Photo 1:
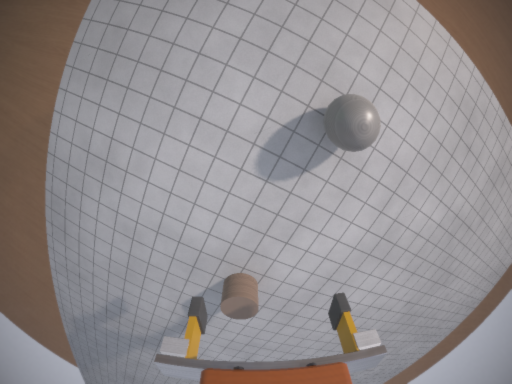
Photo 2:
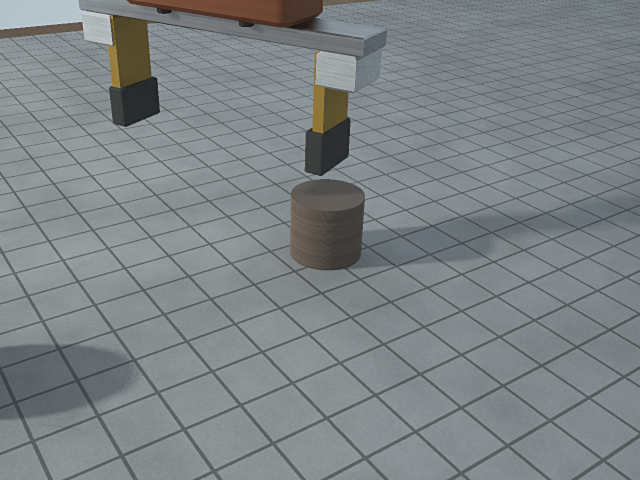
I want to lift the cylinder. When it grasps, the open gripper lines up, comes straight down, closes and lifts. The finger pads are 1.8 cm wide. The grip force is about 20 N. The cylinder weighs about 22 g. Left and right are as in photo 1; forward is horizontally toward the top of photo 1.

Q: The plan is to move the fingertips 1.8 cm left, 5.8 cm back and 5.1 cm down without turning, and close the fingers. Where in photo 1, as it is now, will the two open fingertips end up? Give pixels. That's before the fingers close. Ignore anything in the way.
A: (203, 303) and (286, 304)

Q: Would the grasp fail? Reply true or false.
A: false

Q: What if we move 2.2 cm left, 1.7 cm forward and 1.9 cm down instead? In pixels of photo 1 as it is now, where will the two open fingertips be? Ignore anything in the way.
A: (175, 267) and (296, 268)

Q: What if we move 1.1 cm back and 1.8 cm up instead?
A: (204, 338) and (333, 334)

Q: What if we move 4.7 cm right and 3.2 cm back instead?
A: (277, 334) and (377, 321)

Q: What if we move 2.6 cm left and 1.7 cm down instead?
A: (174, 286) and (288, 288)

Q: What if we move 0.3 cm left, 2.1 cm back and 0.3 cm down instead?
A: (207, 322) and (320, 319)

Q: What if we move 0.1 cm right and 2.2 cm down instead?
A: (212, 283) and (324, 280)

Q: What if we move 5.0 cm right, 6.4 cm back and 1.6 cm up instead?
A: (280, 369) and (373, 355)
